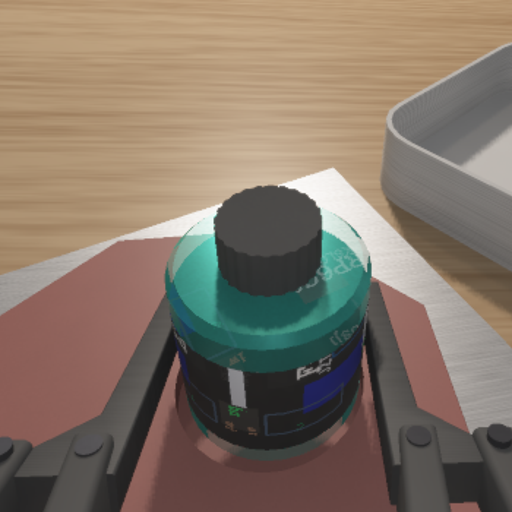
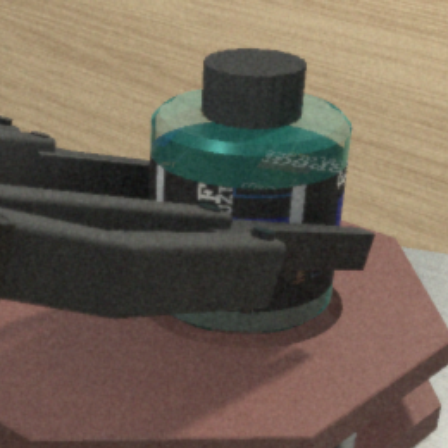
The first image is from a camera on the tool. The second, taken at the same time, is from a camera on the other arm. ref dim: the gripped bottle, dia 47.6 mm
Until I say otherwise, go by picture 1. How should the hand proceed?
Shift the gripped bottle 2.3 mm away from the viewer. Then slide it straight in.
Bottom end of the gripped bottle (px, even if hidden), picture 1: (274, 378)
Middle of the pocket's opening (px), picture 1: (271, 376)
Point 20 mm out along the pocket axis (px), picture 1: (269, 332)
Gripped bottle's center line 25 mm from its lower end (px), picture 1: (272, 321)
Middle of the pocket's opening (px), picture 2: (240, 298)
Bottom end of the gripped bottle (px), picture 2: (238, 294)
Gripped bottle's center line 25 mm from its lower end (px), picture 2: (244, 203)
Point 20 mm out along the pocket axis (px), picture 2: (245, 227)
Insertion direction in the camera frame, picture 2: [-0.01, 0.84, 0.55]
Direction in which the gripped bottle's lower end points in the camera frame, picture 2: [-0.01, 0.84, 0.55]
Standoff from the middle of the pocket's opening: 2.4 mm
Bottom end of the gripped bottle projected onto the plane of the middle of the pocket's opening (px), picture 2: (237, 302)
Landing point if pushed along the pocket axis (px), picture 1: (275, 383)
